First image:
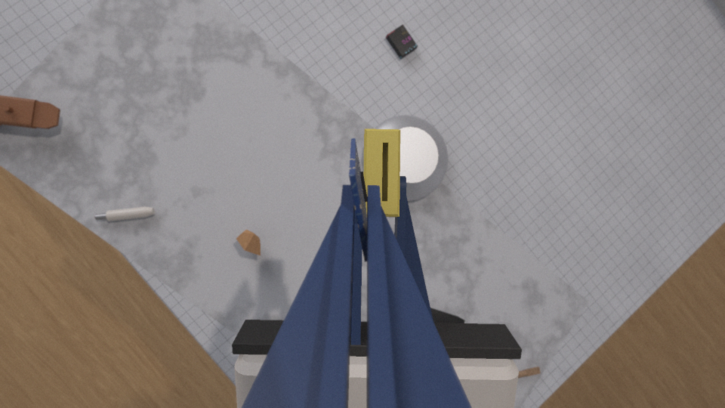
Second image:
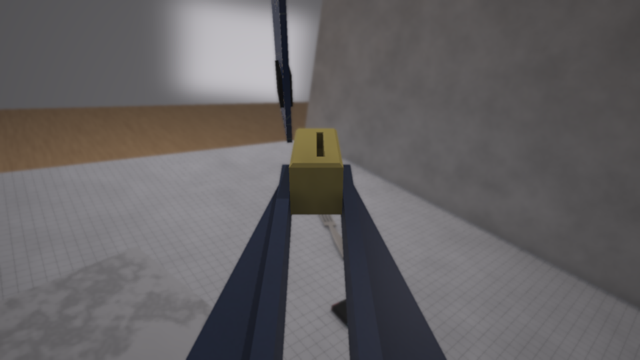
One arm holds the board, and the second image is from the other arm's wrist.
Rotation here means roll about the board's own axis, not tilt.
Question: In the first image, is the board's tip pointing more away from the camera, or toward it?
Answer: Away
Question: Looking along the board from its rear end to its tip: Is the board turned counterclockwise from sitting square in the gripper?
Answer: Yes
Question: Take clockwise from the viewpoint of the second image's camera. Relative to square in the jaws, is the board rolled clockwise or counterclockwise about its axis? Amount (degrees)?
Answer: 10° counterclockwise
